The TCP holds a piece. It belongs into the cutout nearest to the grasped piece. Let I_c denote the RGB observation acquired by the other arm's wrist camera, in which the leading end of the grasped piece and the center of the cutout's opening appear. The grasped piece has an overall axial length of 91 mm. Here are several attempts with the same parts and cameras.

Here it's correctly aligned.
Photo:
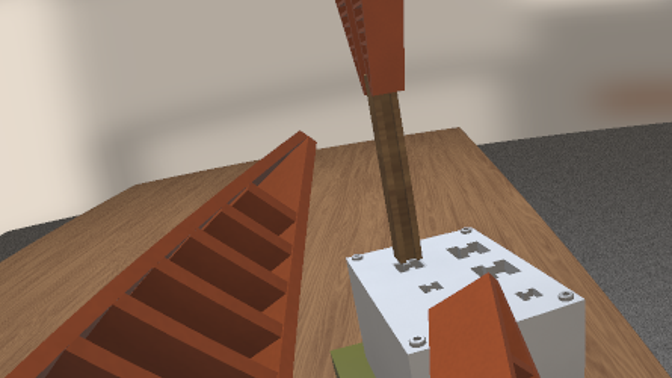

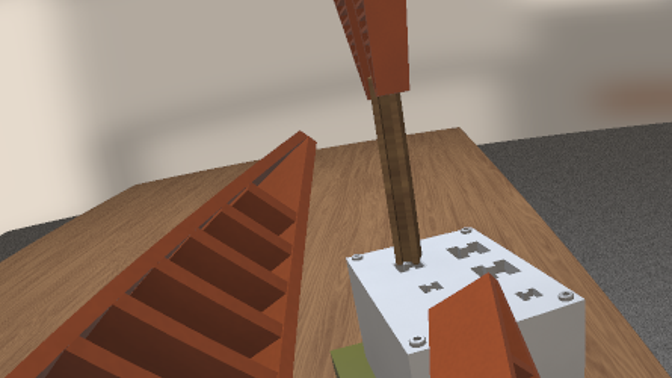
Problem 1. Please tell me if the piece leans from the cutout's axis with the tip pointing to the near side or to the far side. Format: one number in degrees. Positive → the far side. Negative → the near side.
3
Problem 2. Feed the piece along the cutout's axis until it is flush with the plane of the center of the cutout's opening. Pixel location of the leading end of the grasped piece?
[410, 264]

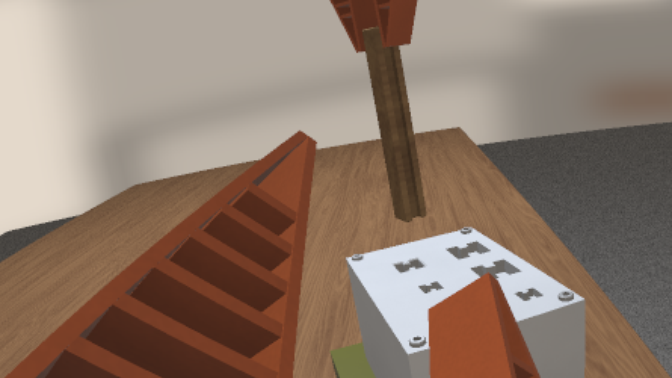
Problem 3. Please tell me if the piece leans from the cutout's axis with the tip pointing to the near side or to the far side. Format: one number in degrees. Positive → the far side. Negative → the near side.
2
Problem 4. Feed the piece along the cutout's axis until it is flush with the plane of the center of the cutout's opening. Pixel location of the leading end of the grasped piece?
[417, 262]

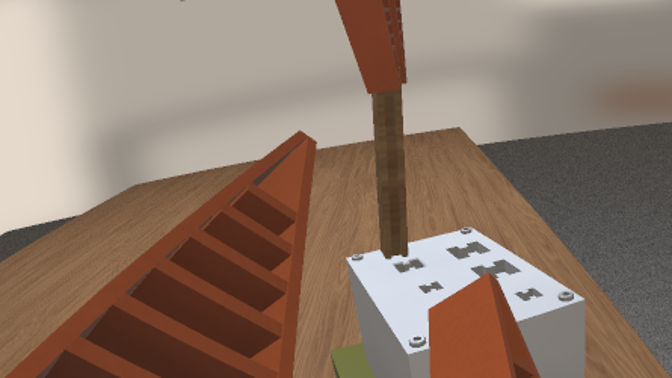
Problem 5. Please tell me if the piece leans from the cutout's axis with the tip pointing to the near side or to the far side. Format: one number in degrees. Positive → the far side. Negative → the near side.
4
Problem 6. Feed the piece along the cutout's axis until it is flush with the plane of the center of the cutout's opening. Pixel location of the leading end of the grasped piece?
[396, 265]

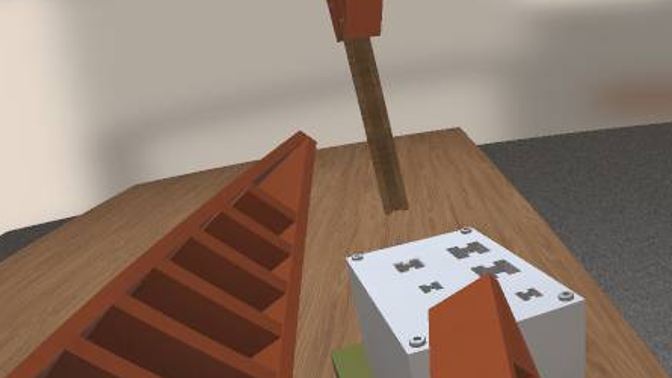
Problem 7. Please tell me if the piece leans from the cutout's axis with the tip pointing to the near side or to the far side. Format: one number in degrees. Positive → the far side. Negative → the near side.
1
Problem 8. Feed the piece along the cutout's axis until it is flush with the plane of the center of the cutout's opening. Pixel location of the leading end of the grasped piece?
[405, 267]

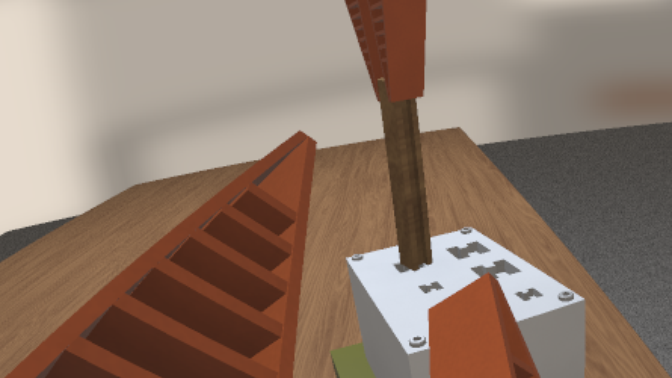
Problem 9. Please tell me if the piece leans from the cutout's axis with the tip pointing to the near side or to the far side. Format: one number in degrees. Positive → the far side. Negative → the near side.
6
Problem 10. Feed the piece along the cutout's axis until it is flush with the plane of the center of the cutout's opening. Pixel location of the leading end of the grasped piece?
[416, 266]
